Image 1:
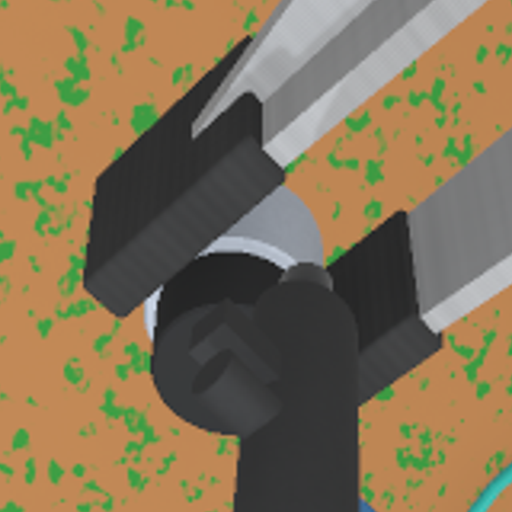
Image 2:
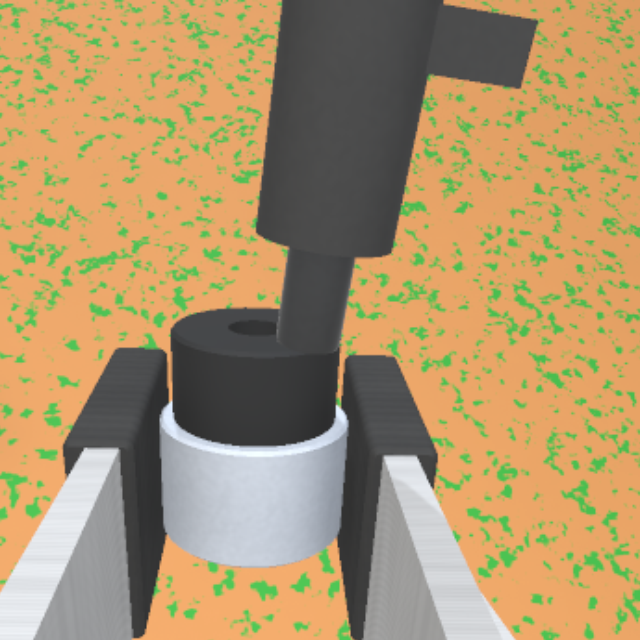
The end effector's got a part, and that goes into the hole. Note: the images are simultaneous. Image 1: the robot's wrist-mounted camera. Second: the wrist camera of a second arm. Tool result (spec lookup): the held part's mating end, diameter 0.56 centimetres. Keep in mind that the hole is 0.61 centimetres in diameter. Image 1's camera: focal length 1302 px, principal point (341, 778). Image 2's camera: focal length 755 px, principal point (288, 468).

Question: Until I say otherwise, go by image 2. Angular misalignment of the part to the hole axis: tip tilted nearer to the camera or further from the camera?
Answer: further
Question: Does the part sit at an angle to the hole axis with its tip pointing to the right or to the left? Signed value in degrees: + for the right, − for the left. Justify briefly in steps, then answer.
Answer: Tip at (307, 342)
20 mm back along its center line: (348, 90)
If it were straight, that would be at (320, 87)
The difference has a component of 26.7 px to the right
At about 13.29 px/mm, that's 26.7 / 13.29 = 2.0 mm
Its back end leans asin(2.0 / 20) = 6° that way, so its tip points to the left
So: -6
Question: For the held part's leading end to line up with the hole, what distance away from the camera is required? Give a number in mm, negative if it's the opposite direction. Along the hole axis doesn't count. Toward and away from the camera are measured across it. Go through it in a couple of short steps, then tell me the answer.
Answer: Image 2: tip at (307, 342), hole at (256, 327)
Image 1: tip at (306, 286), hole at (231, 374)
Let g be the gap along the axis, d the offset away from image 2's camera, and s the offset to the right in image 2
s ≈ 5.0 mm
In image 2 it looks -1.2 mm out along the axis: 0.96 g + 0.27 d - 0.01 s = -1.2
In image 1 it looks 7.3 mm across the axis (right is positive): -0.71 d - 0.71 s = 7.3
Solving: g = 3.1 mm, d = -15.3 mm
So: 15.3
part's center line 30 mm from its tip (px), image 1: (299, 455)
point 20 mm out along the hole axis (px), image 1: (224, 497)
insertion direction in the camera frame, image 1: [-0.02, -0.82, 0.57]
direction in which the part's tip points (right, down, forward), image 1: [0.00, -0.75, 0.66]
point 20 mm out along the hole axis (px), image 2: (260, 123)
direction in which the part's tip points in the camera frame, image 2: [-0.14, 0.86, 0.49]
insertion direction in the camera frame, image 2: [-0.04, 0.90, 0.44]
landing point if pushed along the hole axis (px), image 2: (305, 376)
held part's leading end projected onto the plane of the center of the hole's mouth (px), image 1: (306, 268)
